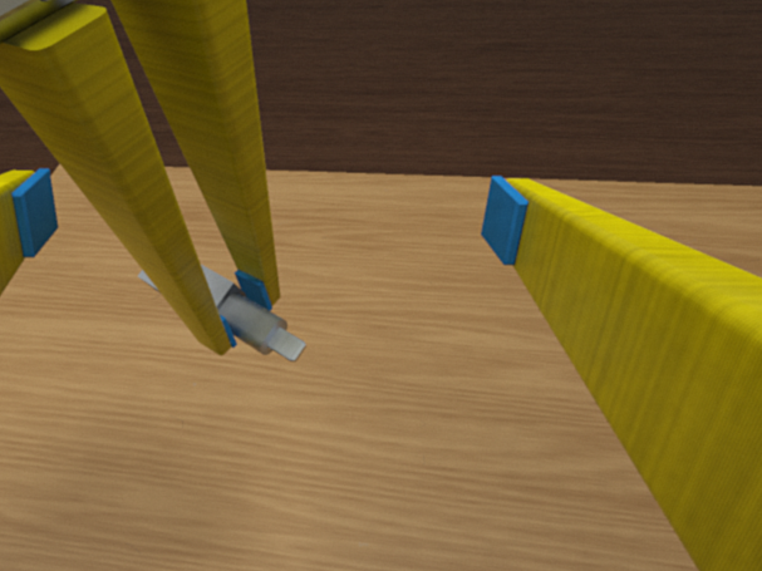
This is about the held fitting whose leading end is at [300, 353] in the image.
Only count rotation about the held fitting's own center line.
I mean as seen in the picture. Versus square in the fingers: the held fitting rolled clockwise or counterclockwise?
Counterclockwise
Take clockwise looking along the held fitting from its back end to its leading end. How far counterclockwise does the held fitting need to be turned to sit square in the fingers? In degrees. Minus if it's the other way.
17.9
